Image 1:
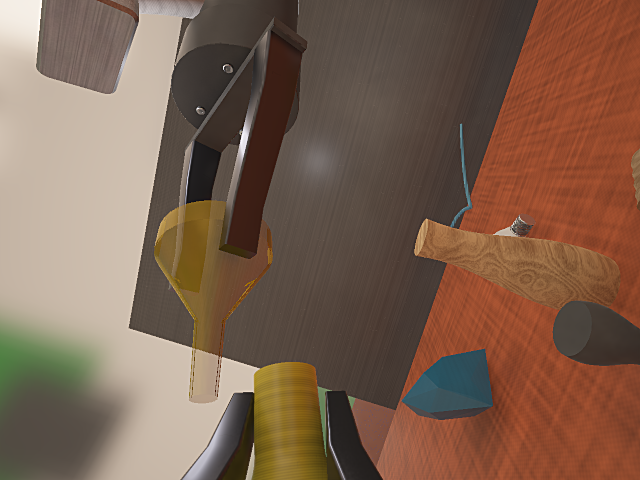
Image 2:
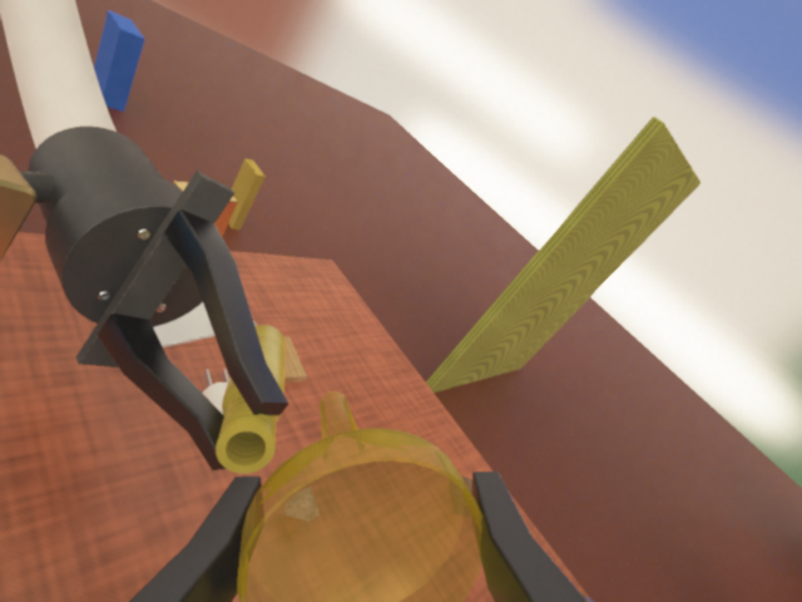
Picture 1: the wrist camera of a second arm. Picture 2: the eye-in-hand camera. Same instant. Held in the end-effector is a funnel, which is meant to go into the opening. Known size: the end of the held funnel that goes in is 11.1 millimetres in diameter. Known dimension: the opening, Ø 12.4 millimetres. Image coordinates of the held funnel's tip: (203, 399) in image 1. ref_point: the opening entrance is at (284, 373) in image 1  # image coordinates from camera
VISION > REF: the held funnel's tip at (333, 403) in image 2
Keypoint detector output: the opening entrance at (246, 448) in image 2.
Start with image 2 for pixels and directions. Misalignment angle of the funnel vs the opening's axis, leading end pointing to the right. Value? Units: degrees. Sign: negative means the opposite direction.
-1
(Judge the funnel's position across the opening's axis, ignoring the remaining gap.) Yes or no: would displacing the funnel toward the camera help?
No
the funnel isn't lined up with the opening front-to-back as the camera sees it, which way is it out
forward, toward the camera
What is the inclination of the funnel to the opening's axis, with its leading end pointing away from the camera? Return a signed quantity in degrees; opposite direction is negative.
-1
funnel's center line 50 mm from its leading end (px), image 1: (214, 272)
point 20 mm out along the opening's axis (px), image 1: (281, 312)
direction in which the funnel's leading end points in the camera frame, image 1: [0.11, 0.76, -0.64]
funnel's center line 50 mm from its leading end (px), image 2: (356, 506)
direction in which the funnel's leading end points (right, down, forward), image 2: [-0.24, -0.26, 0.94]
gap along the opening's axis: 0 mm
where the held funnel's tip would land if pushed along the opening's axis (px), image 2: (333, 403)
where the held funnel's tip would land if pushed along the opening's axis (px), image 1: (203, 399)
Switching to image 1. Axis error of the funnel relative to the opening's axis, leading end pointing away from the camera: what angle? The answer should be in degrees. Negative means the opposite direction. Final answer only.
-1
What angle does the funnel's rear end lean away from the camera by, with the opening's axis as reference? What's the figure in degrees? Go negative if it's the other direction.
1
